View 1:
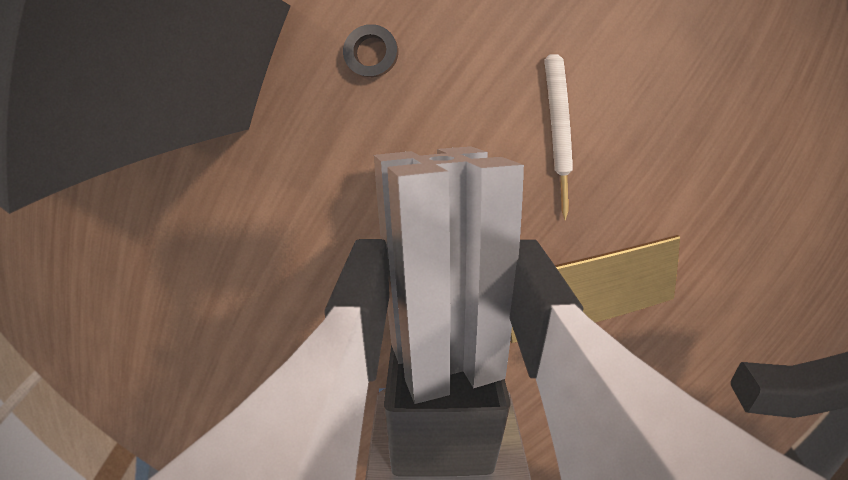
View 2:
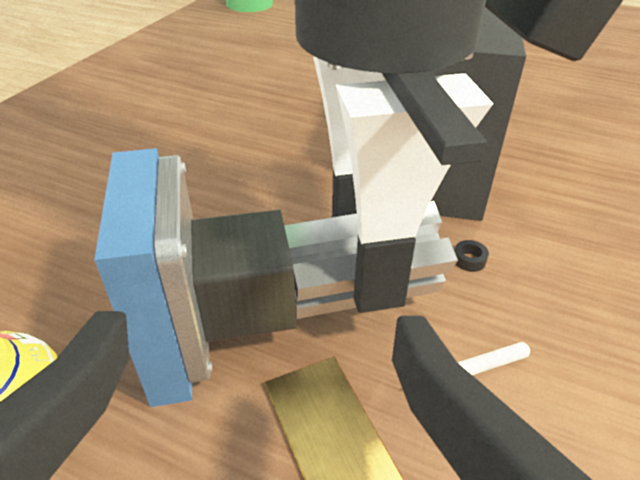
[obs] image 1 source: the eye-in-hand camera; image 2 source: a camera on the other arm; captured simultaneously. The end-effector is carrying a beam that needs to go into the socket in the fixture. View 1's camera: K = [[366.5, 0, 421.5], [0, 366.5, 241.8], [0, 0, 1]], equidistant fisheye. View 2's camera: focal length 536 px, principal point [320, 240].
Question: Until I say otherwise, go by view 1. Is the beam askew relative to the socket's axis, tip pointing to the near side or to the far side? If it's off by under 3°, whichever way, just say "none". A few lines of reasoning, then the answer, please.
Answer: If it were straight, the beam would be seen about 49° from end-on
It's seen about 48° from end-on
Its rear end leans 49 - 48 = 1° to the near side, so its tip points to the far side
Final answer: none
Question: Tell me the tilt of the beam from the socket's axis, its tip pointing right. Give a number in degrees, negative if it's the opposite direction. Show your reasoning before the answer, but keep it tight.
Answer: Tip at [445, 361]
50 mm back along its center line: [443, 220]
If it were straight, that would be at [449, 219]
The difference has a component of 6.5 px left
At about 3.7 px/mm, that's 6.5 / 3.7 = 1.8 mm
Its rear end leans asin(1.8 / 50) = 2° that way, so its tip points right
Final answer: 2
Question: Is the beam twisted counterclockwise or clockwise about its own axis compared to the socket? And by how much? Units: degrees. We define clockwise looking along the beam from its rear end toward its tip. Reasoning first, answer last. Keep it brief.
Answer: Across its tip, its midline runs from [401, 371] to [485, 350]
Matched to the socket, that would run from [400, 362] to [489, 359]
So it's rolled about 17° counterclockwise
Final answer: counterclockwise, 17°
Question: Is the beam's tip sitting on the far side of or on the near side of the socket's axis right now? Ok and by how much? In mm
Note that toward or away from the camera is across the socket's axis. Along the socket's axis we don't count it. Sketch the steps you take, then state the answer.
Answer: View 1: tip at [445, 361], socket at [445, 369]
View 2: tip at [290, 273], socket at [288, 268]
Let g be the gap along the axis, d the offset away from view 1's camera, and s the offset to the right in view 1
s ≈ -0.3 mm
In view 1 it looks 2.7 mm out along the axis: 0.74 g + 0.67 d = 2.7
In view 2 it looks 0.7 mm out along the axis: 1.0 g - 0.05 d + 0.06 s = 0.7
Solving: g = 0.9 mm, d = 3.1 mm
Final answer: far side, 3.1 mm
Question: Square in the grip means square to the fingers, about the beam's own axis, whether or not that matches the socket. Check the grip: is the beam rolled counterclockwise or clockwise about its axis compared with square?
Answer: counterclockwise
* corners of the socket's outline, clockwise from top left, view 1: [400, 340], [486, 339], [500, 402], [393, 404]
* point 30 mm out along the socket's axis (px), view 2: [356, 259]
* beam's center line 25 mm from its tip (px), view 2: [346, 263]
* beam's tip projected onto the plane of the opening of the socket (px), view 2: [288, 273]
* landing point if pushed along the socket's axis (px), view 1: [445, 363]
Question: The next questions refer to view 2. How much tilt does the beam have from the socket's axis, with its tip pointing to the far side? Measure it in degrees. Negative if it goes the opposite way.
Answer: -1
